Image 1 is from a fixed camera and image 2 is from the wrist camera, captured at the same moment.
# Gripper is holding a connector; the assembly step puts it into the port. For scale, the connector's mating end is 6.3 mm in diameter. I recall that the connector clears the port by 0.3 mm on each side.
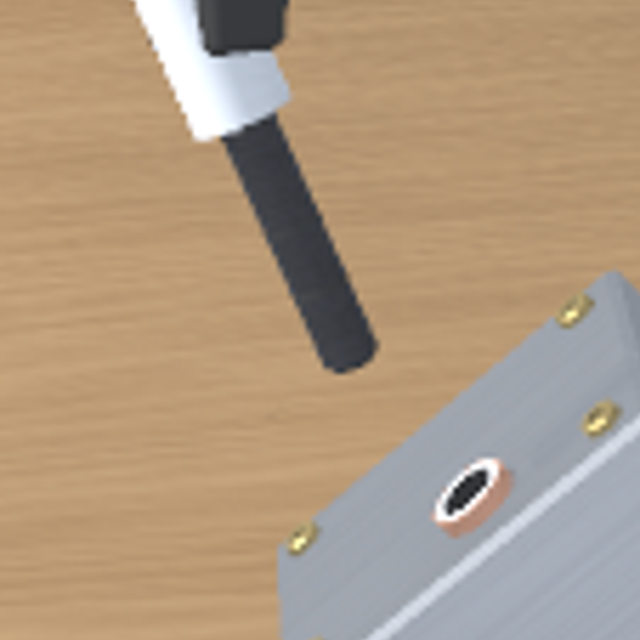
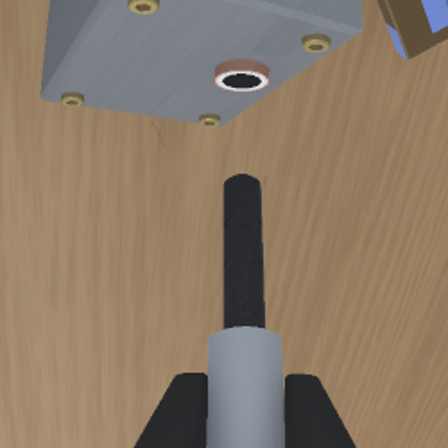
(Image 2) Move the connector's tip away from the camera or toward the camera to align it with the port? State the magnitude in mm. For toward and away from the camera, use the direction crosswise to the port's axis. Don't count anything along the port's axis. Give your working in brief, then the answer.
Image 2: tip at (242, 181), port at (241, 81)
Image 1: tip at (354, 364), port at (467, 491)
Let g be the gap along the axis, d the offset away from image 2's camera, and s the offset to the right in image 2
s ≈ 0.2 mm
In image 2 it looks 17.1 mm out along the axis: 0.92 g + 0.4 d = 17.1
In image 1 it looks -1.6 mm across the axis (down is positive): 0.98 d - 0.19 s = -1.6
Solving: g = 19.3 mm, d = -1.6 mm
Answer: 1.6 mm away
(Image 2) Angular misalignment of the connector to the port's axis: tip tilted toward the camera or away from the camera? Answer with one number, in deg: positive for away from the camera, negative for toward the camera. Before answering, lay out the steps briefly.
If it were straight, the connector would be seen about 74° from end-on
It's seen about 53° from end-on
Its back end leans 74 - 53 = 21° toward the camera, so its tip points away from the camera
Answer: 21
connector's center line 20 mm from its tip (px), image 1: (281, 199)
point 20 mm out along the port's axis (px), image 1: (340, 370)
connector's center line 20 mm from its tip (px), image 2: (243, 284)
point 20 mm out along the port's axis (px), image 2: (240, 188)
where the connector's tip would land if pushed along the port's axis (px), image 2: (243, 77)
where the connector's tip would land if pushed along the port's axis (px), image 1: (477, 480)
